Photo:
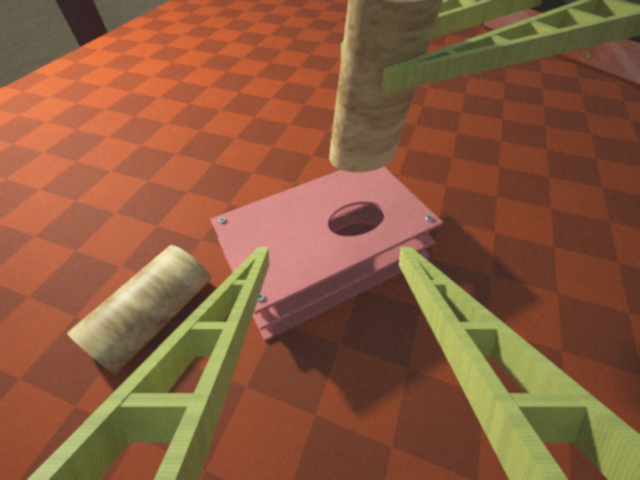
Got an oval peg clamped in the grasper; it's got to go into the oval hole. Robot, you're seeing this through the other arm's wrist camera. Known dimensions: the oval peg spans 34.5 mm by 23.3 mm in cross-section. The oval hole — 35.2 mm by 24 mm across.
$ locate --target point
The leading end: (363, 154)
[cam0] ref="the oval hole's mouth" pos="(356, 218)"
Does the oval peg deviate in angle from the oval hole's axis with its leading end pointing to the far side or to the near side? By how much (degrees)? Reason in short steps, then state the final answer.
Leading end at (363, 154)
50 mm back along its center line: (388, 39)
If it were straight, that would be at (375, 38)
The difference has a component of 0.0 px to the near side
At about 1.13 px/mm, that's 0.0 / 1.13 = 0.0 mm
Its top leans asin(0.0 / 50) = 0° that way
Answer: 0 degrees
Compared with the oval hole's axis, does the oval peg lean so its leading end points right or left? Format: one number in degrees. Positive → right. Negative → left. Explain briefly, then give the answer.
Leading end at (363, 154)
50 mm back along its center line: (388, 39)
If it were straight, that would be at (375, 38)
The difference has a component of 13.0 px right
At about 2.84 px/mm, that's 13.0 / 2.84 = 4.6 mm
Its top leans asin(4.6 / 50) = 5° that way, so its leading end points left
Answer: -5
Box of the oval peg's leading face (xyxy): [329, 138, 395, 172]
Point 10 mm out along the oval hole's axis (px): (357, 205)
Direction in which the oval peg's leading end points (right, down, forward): [-0.08, 0.62, 0.78]
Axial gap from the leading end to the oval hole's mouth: 42.7 mm
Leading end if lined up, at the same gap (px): (363, 156)
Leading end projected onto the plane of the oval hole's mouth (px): (356, 216)
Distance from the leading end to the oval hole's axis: 1.3 mm
